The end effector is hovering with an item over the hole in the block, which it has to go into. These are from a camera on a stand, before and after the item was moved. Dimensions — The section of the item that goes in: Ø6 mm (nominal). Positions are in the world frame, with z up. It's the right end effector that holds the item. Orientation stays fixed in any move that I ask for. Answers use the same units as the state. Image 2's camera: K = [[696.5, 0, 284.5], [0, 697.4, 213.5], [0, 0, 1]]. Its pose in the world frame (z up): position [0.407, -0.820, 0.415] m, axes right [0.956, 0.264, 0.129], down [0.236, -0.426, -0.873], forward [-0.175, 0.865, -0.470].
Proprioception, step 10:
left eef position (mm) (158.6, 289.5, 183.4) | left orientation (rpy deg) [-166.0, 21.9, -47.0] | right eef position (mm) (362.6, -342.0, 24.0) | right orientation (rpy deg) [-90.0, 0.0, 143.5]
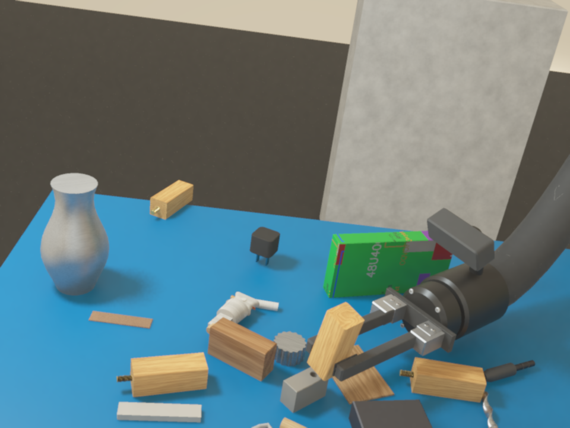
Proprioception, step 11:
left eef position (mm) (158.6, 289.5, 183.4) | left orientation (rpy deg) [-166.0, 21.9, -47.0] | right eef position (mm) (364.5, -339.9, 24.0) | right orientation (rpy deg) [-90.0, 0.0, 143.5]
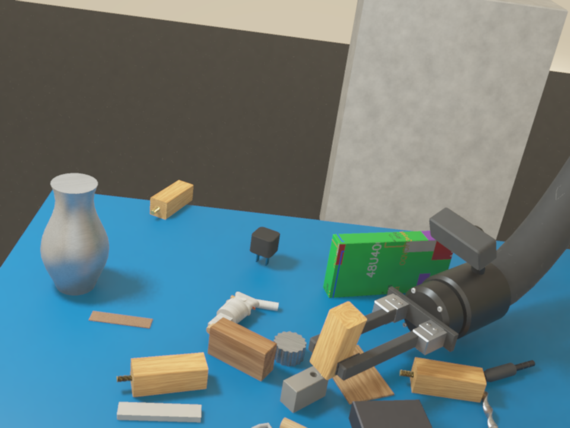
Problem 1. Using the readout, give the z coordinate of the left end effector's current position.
183.4 mm
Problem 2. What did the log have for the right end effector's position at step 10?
(362.6, -342.0, 24.0)
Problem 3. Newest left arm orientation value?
[-166.0, 21.9, -47.0]
